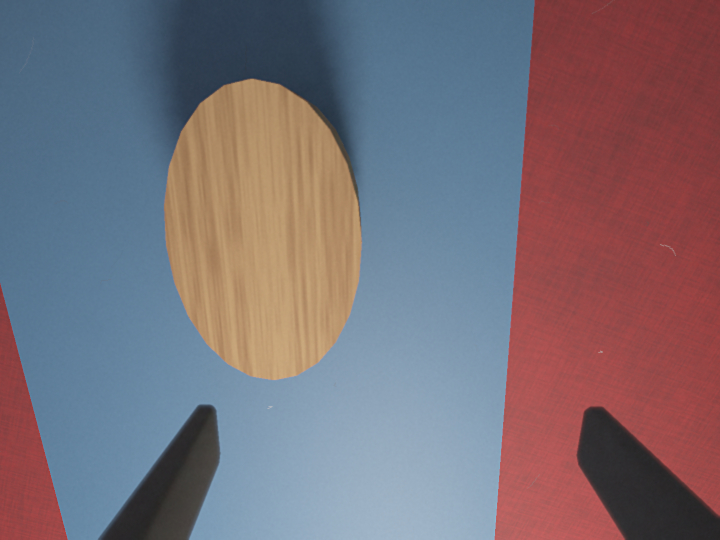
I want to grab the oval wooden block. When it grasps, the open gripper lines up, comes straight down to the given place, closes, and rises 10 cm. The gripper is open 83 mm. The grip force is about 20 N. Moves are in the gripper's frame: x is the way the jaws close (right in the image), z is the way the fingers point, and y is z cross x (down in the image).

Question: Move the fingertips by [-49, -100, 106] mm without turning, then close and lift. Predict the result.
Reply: The fingers miss it, and close on air.

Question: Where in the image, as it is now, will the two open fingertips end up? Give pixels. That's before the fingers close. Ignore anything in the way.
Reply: [148, 33] and [365, 35]

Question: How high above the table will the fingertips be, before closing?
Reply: 18 mm

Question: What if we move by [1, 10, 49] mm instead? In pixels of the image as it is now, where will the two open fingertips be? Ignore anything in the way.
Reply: [265, 366] and [513, 367]

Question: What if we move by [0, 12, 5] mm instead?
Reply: [227, 463] and [564, 464]
